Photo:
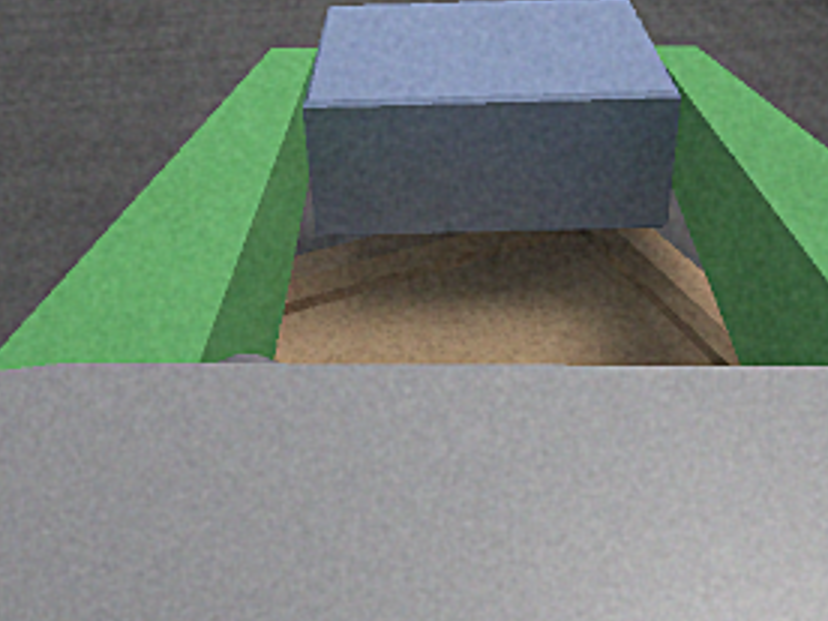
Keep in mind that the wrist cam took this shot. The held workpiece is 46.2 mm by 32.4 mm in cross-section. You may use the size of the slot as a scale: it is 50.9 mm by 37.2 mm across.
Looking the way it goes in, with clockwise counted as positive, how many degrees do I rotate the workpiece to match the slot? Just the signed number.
-23.8
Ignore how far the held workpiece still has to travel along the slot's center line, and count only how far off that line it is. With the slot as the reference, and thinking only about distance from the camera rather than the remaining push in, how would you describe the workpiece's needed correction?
Closer to the camera
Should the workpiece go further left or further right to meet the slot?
right
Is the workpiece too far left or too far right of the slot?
left
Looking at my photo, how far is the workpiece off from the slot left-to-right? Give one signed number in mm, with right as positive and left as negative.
-1 mm
